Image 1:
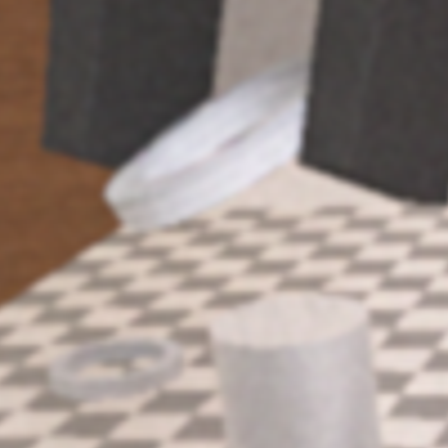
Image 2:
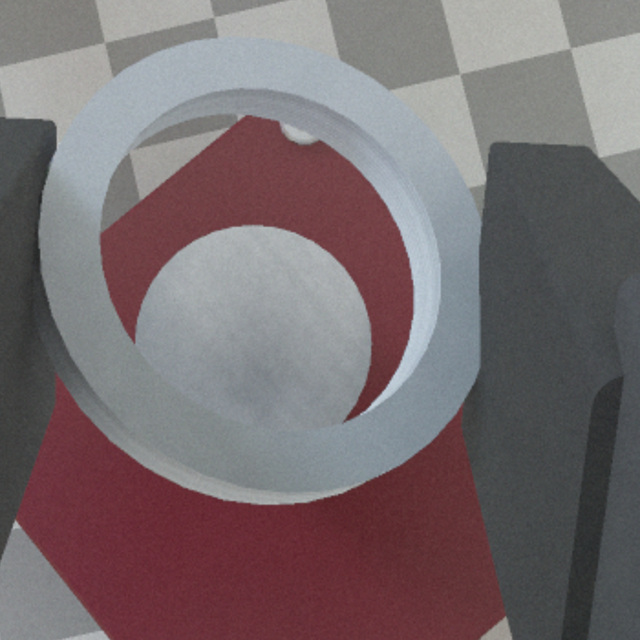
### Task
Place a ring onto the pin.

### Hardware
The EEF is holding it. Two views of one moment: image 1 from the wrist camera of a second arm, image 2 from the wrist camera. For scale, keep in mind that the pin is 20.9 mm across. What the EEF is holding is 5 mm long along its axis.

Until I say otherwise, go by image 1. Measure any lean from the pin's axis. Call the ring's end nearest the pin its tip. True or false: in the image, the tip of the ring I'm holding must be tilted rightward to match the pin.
False

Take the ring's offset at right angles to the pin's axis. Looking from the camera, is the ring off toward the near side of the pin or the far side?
Near side

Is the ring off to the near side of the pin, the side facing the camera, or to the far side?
near

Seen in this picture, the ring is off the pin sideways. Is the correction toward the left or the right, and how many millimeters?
Toward the right, 2.7 mm
